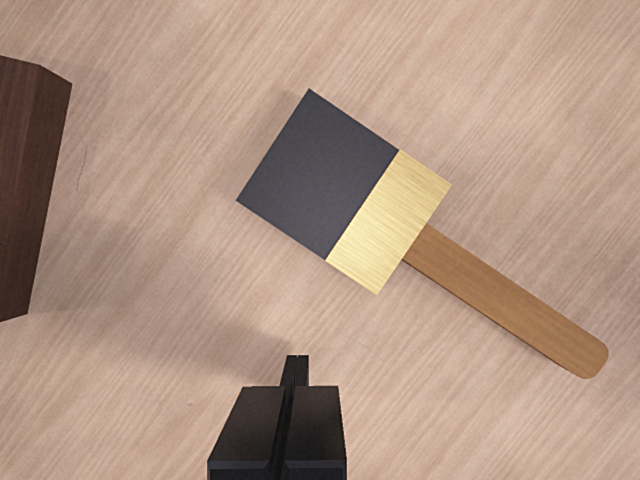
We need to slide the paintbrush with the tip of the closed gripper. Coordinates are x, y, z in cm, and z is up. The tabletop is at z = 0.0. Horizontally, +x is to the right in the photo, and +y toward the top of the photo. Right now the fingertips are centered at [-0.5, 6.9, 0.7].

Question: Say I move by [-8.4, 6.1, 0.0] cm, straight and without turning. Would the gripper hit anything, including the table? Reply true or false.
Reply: false

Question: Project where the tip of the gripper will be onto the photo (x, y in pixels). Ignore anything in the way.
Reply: [104, 242]

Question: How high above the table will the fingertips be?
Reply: 0.7 cm
